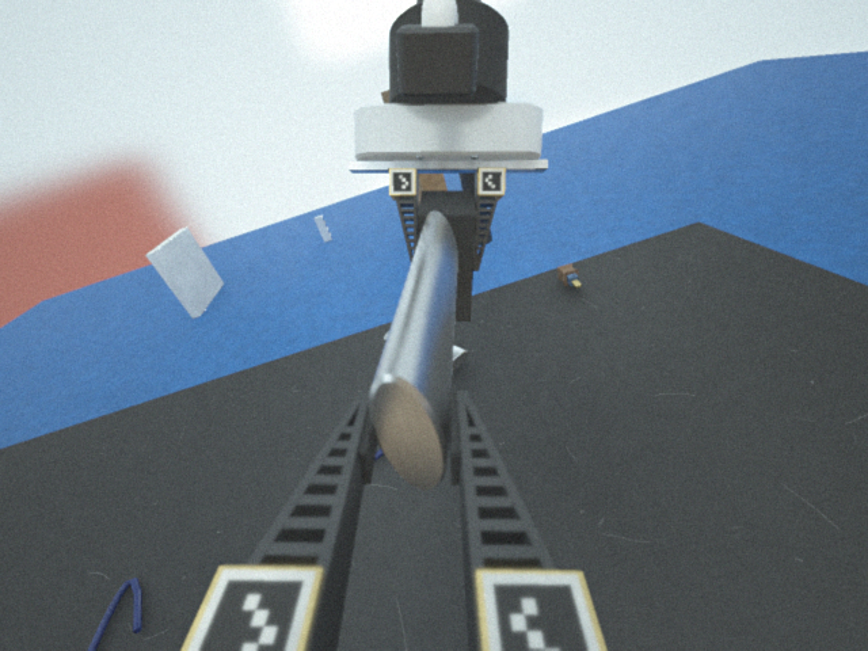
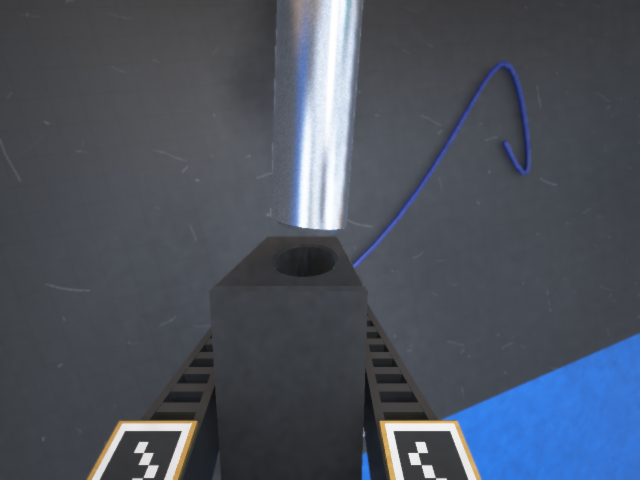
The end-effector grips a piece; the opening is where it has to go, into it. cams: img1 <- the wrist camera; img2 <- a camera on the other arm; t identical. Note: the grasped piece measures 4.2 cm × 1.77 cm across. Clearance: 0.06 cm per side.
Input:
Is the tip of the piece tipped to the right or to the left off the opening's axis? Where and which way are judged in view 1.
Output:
Right

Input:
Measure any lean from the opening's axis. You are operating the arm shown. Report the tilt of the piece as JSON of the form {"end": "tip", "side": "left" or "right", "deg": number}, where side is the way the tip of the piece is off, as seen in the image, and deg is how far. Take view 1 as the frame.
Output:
{"end": "tip", "side": "right", "deg": 3}

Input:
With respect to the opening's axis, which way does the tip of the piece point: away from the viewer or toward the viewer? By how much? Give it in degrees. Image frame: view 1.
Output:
0 deg

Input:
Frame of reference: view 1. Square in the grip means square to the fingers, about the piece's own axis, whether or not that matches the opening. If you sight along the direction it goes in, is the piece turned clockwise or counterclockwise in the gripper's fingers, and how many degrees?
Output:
Counterclockwise, 13 degrees

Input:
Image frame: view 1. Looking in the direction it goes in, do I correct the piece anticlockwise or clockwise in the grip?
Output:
clockwise

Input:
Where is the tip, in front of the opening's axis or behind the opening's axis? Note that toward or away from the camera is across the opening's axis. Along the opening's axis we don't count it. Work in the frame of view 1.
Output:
In front

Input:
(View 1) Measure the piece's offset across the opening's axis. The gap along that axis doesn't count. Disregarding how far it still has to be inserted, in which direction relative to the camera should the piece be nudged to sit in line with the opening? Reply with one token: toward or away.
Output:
away

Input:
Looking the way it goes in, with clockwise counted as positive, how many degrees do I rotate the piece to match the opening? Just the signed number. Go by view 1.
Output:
+13
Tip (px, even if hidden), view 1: (441, 246)
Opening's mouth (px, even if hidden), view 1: (441, 263)
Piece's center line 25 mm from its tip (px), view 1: (438, 263)
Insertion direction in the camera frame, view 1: [0.04, -0.52, 0.85]
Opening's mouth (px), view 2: (305, 256)
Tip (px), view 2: (304, 223)
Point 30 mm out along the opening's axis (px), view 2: (305, 161)
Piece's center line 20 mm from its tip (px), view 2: (308, 144)
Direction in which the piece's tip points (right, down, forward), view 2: [-0.06, 0.99, 0.16]
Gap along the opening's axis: 12.5 mm
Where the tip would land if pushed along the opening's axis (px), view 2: (305, 269)
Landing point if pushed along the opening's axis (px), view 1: (441, 239)

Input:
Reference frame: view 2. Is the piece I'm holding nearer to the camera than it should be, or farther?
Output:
It's nearer than it should be.

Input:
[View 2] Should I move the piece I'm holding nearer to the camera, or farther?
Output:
I should move it farther.
